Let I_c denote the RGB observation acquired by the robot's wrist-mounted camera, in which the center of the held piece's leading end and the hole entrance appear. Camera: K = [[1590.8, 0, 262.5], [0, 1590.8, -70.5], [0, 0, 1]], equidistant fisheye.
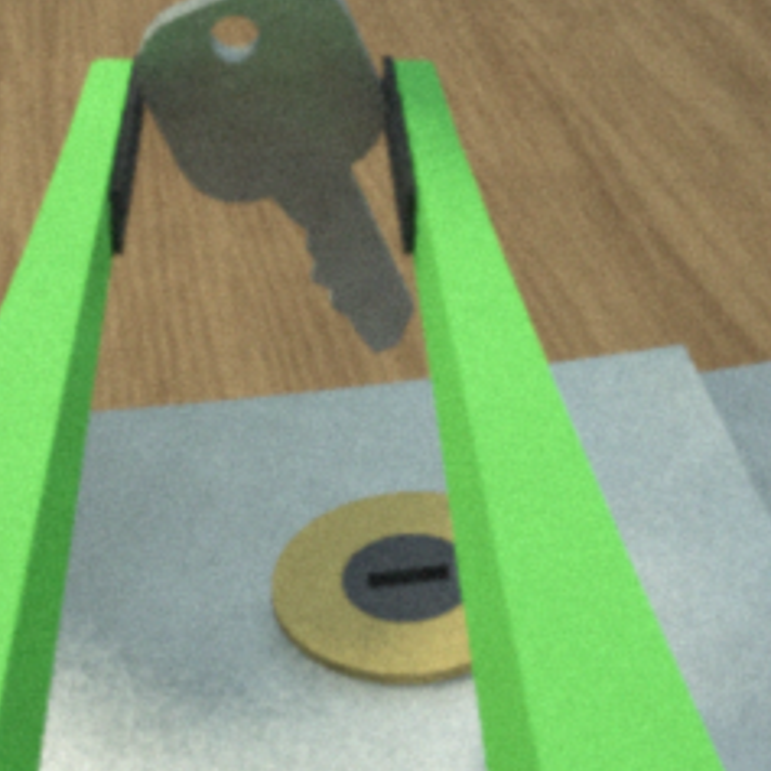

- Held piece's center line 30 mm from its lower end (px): (251,66)
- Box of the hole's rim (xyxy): [366, 564, 451, 589]
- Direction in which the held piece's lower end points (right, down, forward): [0.40, 0.86, 0.31]
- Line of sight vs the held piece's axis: 57°
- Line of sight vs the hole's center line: 47°
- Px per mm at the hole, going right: 10.0
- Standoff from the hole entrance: 30 mm
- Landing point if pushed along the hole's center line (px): (399,583)
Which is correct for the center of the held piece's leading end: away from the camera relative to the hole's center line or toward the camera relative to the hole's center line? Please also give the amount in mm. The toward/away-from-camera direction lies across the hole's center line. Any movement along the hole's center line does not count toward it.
Toward, 1 mm
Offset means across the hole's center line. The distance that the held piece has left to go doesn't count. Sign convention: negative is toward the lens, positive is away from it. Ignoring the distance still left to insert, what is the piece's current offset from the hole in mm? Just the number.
-1
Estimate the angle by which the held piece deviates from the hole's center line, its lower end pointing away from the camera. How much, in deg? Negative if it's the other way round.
+1
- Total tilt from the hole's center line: 19°
